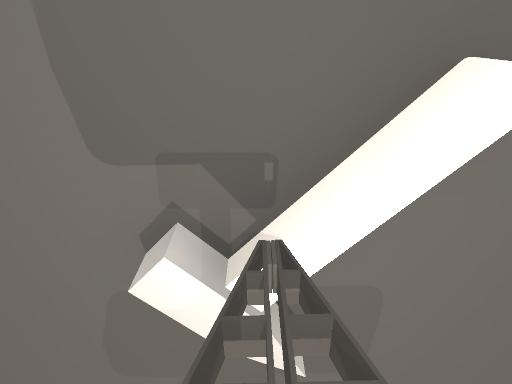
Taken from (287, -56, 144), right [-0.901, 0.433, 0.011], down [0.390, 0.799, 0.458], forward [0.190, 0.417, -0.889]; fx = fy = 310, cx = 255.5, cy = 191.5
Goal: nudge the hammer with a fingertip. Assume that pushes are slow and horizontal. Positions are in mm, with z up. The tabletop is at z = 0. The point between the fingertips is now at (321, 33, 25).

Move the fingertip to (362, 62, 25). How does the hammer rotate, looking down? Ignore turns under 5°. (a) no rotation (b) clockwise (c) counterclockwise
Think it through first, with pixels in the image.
The push goes from (270, 253) to (222, 317).
In the image, it goes mostly down.
The center of mass is at (230, 292). Projected to the push's height, it's at (229, 306).
The push's line passes through the center of mass.
Pushing down, through the center of mass, slides it with almost no turn.
Answer: a
